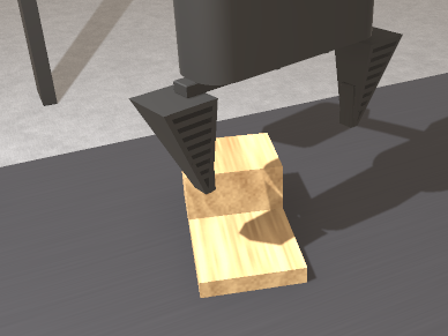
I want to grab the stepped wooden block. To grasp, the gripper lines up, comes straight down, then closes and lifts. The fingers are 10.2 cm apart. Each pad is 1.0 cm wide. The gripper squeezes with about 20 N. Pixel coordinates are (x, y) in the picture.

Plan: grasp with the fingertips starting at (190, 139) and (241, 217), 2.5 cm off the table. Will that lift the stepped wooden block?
Yes.
